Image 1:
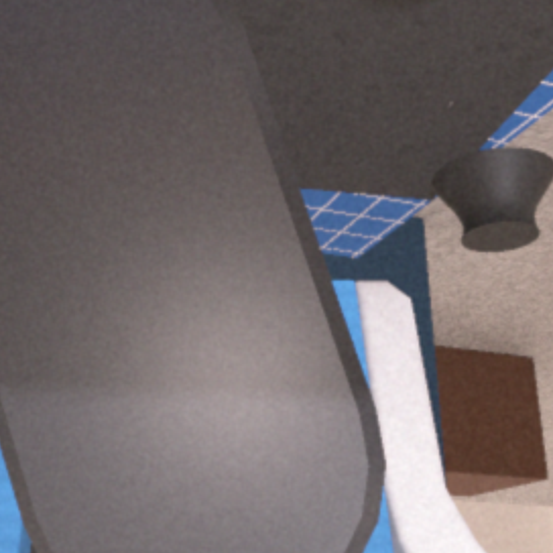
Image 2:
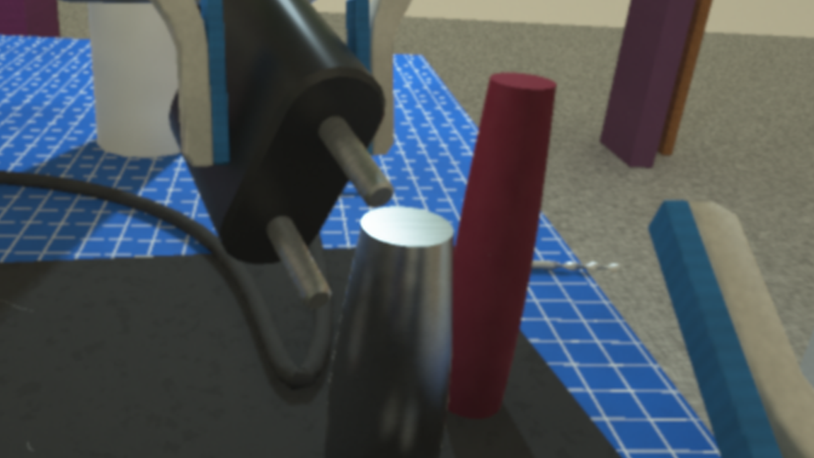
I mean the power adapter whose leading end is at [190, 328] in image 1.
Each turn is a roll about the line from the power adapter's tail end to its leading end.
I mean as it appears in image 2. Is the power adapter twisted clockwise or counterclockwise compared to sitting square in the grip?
clockwise
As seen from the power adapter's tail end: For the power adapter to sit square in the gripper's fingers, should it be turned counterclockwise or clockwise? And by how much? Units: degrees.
18° clockwise
